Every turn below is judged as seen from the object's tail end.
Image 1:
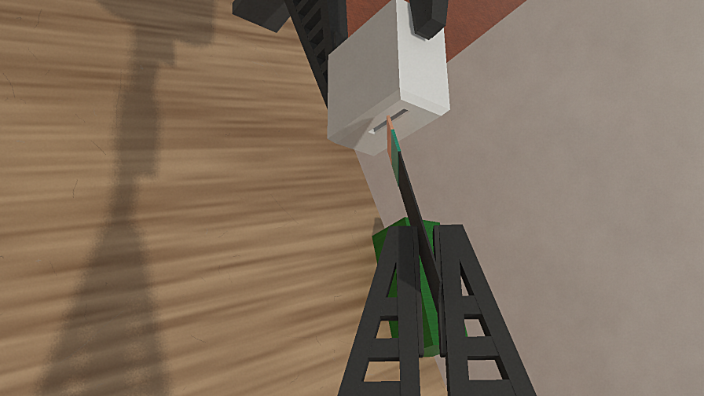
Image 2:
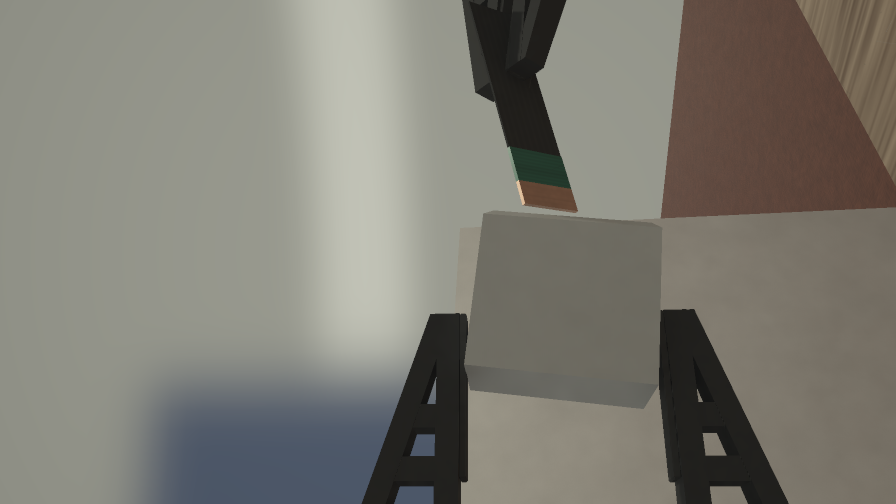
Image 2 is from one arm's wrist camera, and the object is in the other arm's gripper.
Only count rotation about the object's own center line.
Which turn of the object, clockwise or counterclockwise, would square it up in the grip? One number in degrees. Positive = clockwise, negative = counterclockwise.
-0.2
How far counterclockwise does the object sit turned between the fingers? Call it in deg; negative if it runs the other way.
-0.2
